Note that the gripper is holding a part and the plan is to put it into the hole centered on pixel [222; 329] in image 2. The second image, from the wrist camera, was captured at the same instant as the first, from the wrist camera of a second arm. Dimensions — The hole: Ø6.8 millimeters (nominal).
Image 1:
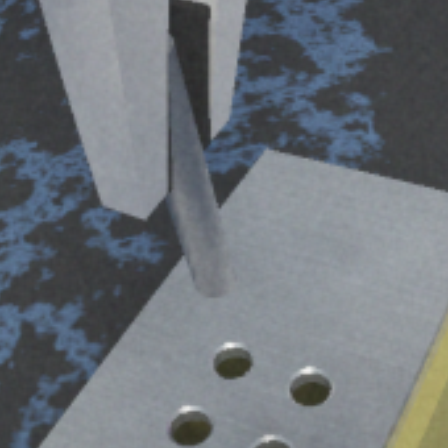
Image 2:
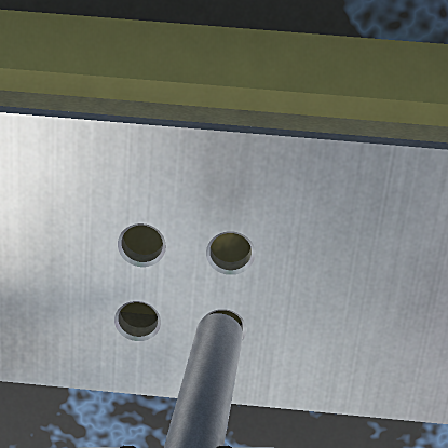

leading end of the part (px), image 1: (215, 280)
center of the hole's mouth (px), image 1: (310, 387)
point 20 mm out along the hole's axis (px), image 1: (302, 305)
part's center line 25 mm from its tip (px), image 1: (179, 160)
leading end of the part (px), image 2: (219, 333)
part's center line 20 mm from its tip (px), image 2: (197, 433)
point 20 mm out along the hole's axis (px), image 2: (221, 407)
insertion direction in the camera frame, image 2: [0.07, -0.36, 0.93]
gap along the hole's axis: 21 mm
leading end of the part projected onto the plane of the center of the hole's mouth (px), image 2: (221, 258)
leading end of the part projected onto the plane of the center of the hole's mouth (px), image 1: (233, 368)

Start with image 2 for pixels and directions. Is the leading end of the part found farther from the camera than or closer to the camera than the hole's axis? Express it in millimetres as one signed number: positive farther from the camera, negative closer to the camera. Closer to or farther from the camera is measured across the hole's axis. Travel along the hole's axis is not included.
-13

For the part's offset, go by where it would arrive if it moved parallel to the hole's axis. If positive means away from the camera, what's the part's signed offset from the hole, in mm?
-13 mm

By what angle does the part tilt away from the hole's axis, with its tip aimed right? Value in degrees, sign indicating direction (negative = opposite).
6

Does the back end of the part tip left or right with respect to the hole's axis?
left

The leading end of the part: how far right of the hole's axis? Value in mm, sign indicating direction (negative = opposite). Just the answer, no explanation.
0

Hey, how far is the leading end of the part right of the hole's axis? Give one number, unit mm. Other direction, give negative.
0
